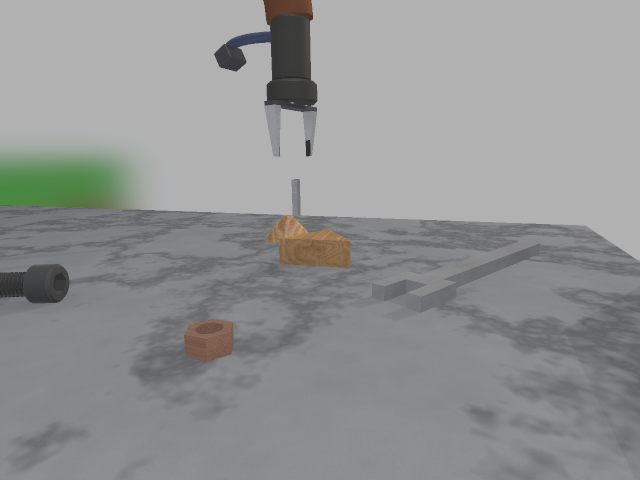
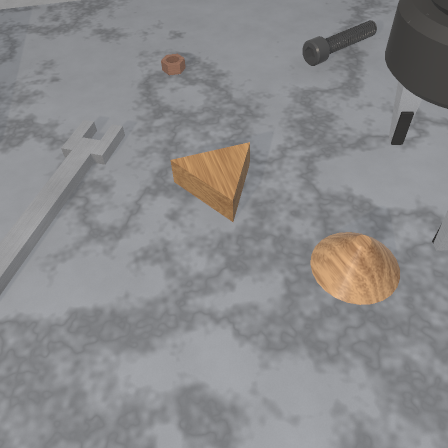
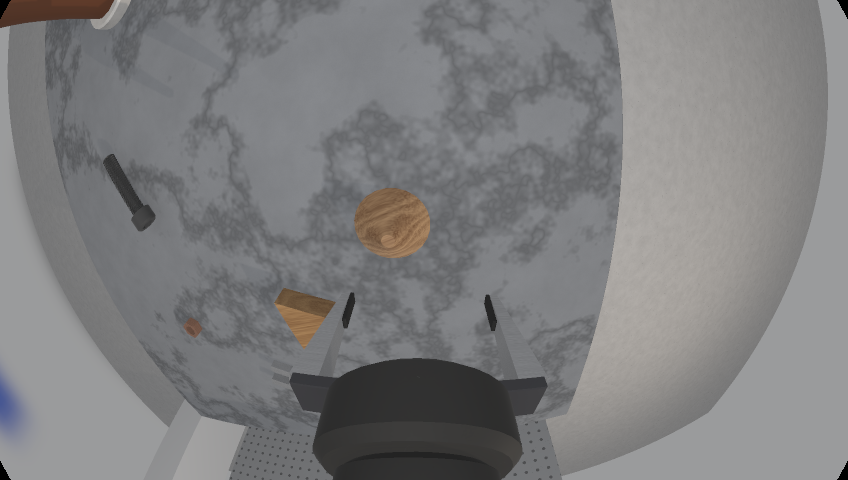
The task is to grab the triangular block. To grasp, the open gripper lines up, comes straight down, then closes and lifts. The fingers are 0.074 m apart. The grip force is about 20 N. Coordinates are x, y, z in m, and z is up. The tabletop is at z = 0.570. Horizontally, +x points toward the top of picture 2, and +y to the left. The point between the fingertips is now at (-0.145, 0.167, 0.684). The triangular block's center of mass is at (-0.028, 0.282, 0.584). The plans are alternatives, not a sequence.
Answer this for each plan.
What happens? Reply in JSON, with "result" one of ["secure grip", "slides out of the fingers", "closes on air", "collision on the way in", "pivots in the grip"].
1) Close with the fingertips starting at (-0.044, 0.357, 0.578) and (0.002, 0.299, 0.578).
{"result": "slides out of the fingers"}
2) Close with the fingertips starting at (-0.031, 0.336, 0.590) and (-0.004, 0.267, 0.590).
{"result": "collision on the way in"}
